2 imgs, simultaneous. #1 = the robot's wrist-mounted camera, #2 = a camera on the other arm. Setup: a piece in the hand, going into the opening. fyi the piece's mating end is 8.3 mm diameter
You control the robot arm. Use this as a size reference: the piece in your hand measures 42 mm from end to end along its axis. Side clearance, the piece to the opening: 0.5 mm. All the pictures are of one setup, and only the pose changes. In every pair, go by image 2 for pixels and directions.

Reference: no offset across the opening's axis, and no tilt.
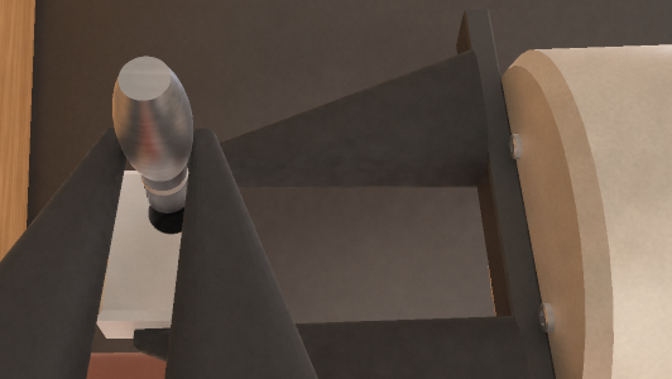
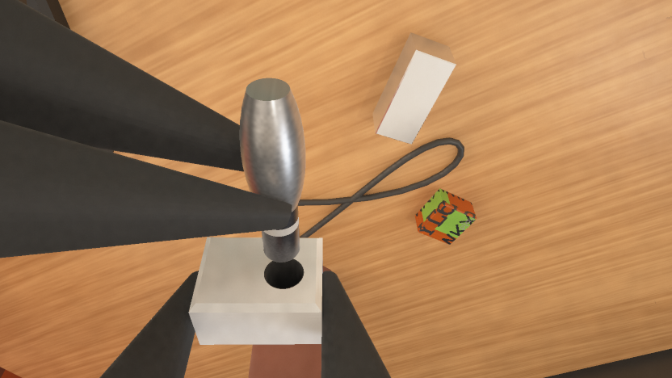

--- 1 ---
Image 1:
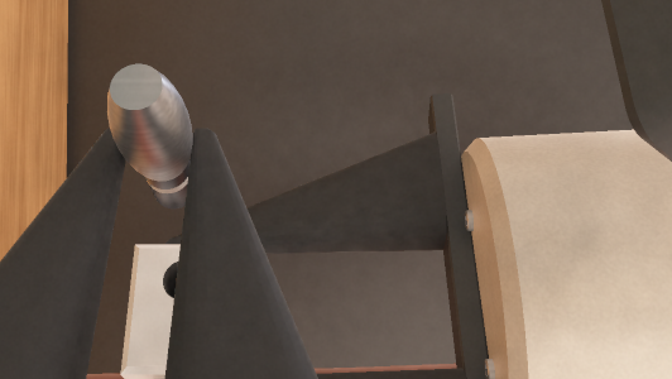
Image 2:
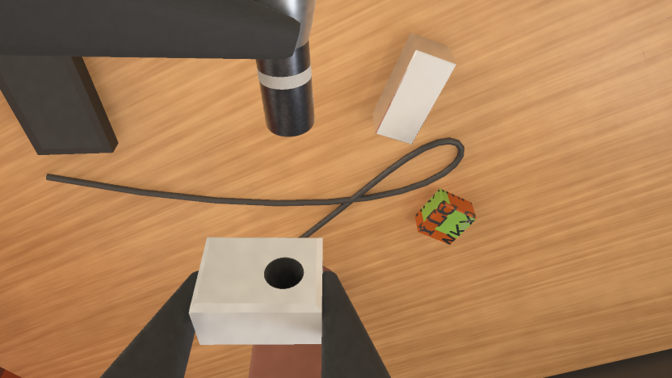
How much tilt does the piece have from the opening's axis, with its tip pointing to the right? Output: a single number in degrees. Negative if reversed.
3

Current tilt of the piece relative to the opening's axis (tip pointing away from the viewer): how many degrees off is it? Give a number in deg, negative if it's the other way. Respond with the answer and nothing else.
-1
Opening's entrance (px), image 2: x=284, y=272

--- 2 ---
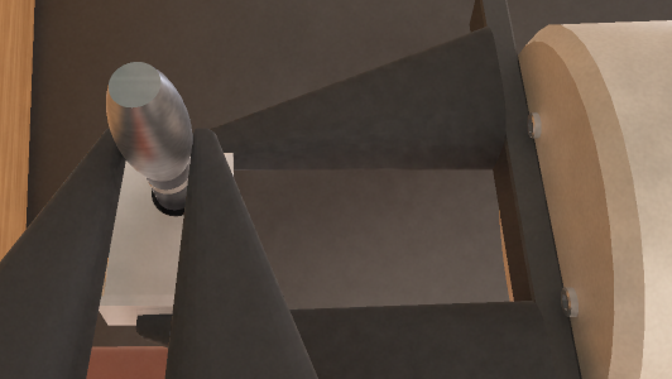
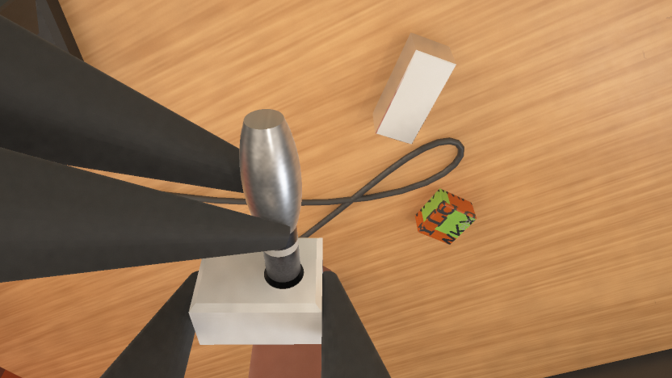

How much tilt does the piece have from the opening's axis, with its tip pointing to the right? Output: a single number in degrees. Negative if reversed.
2

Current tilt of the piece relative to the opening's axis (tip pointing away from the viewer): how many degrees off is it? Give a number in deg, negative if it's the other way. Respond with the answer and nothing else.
-4
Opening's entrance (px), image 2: x=284, y=272

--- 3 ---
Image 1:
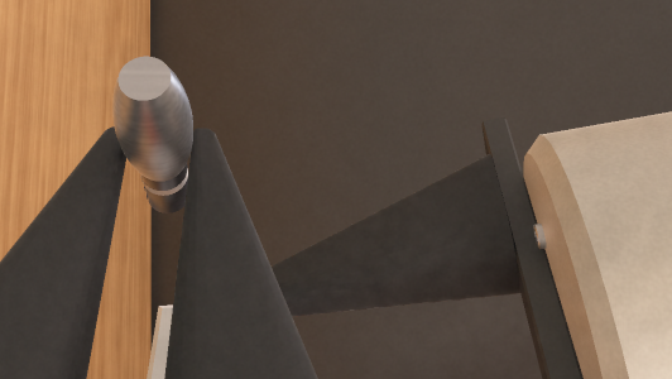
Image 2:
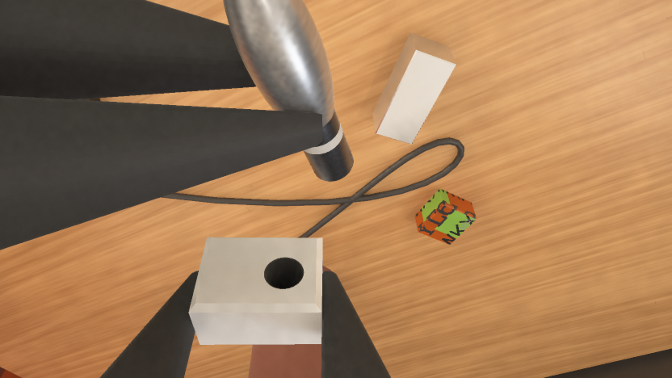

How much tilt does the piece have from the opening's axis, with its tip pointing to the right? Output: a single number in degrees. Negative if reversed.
17

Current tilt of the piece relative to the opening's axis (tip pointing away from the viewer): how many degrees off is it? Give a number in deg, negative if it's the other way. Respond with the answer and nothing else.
11
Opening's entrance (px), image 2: x=284, y=272

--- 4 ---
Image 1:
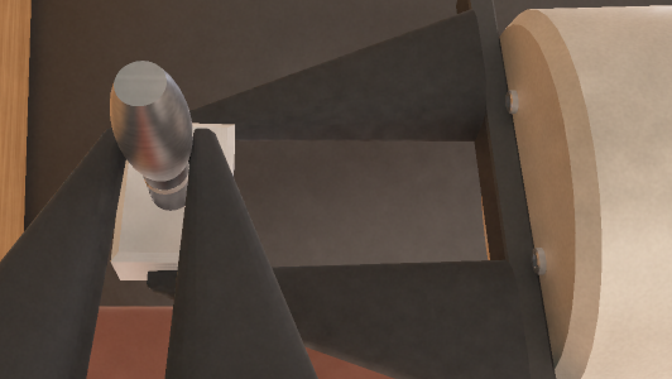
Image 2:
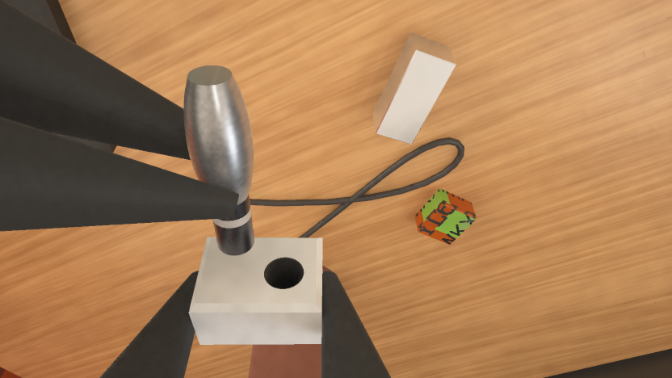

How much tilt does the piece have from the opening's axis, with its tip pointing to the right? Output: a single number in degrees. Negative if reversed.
-1

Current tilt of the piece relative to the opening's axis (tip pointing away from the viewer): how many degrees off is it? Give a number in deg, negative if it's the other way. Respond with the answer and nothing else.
-2
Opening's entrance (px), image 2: x=284, y=272

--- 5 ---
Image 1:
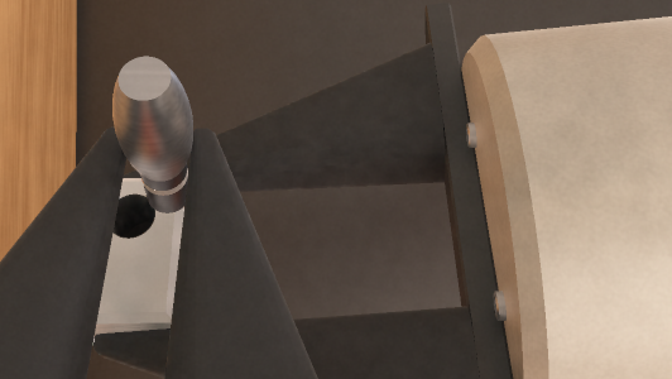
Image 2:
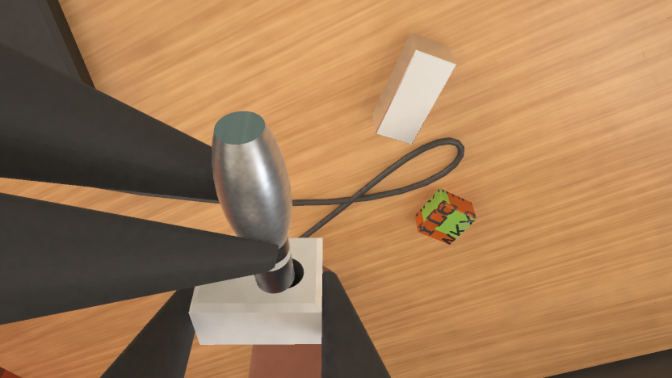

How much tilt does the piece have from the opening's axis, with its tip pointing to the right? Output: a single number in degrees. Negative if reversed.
4

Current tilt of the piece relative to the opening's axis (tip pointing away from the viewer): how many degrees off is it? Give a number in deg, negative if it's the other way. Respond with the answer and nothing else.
5
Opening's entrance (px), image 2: x=284, y=272
